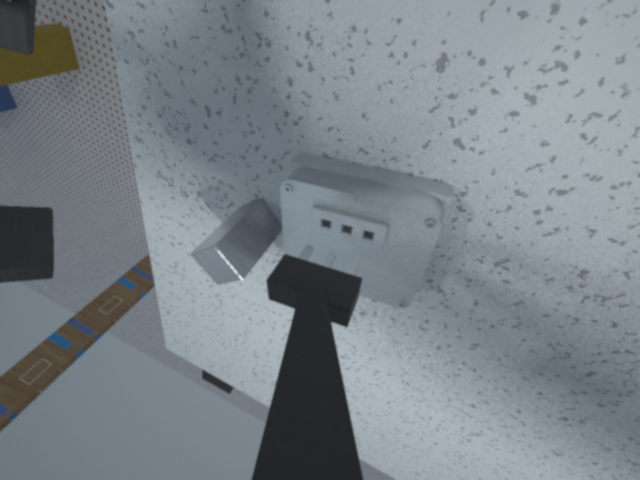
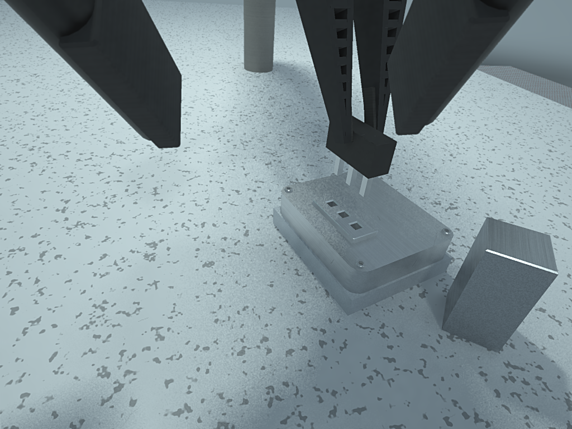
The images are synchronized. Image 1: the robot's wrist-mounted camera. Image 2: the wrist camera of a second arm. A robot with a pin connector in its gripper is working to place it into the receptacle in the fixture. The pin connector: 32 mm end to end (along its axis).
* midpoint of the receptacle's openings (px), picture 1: x=346, y=230
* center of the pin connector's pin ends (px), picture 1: x=332, y=254
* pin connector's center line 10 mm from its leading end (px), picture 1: x=325, y=268
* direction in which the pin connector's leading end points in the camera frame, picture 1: [0.37, -0.61, 0.70]
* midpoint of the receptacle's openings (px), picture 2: x=343, y=213
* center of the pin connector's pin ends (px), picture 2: x=350, y=183
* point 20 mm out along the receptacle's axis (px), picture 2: x=349, y=185
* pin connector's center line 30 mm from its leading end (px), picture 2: x=360, y=132
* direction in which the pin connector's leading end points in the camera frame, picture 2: [-0.07, 0.80, 0.59]
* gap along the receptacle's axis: 0.021 m
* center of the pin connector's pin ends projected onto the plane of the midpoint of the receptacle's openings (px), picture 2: x=343, y=214
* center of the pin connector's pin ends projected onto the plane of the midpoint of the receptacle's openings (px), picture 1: x=345, y=229
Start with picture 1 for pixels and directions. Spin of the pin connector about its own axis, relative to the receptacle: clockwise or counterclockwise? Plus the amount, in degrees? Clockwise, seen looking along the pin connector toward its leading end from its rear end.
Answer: 0°
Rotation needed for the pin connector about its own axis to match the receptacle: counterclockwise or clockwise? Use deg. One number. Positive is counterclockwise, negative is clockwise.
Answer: 0
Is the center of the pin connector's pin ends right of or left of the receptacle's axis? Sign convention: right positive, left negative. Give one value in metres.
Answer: -0.001
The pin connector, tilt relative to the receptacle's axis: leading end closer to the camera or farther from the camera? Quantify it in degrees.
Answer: 0°
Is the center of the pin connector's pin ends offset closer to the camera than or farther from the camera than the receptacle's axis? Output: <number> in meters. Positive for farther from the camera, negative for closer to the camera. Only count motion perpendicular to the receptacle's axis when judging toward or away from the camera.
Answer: 0.000
